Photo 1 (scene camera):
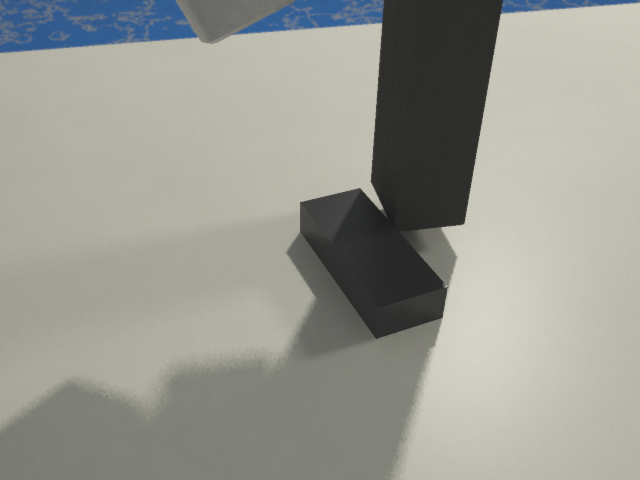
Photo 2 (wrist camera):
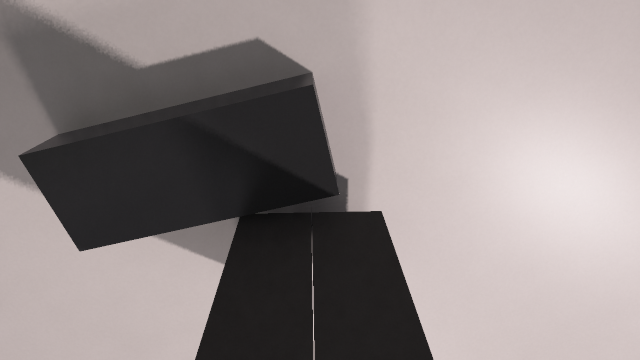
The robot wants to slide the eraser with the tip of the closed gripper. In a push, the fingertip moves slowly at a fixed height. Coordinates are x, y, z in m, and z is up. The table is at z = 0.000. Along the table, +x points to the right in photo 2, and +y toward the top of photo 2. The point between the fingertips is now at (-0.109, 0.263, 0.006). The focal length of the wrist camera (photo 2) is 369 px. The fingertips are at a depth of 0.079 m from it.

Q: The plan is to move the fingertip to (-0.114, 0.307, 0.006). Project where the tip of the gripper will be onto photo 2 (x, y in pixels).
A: (279, 39)

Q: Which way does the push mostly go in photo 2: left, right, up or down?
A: up

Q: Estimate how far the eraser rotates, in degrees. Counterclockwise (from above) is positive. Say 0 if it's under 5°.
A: 62

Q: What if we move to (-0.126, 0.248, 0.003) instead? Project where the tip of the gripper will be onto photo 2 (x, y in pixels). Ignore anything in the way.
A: (244, 297)

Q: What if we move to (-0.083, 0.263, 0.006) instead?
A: (431, 252)

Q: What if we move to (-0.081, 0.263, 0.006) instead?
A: (444, 252)
